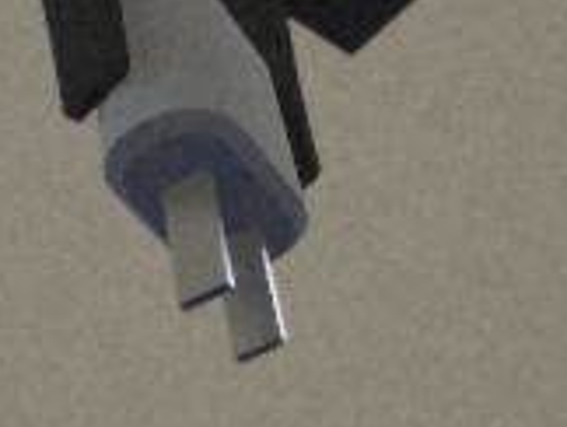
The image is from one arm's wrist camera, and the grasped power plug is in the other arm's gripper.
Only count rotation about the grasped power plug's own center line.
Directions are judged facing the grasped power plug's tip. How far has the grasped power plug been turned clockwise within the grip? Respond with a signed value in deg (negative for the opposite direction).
19
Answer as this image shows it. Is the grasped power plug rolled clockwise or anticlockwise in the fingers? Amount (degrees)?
Clockwise, 19°
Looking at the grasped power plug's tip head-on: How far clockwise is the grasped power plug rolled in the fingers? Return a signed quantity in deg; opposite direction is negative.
19
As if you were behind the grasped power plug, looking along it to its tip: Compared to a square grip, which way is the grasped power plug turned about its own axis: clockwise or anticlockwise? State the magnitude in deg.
Anticlockwise, 19°
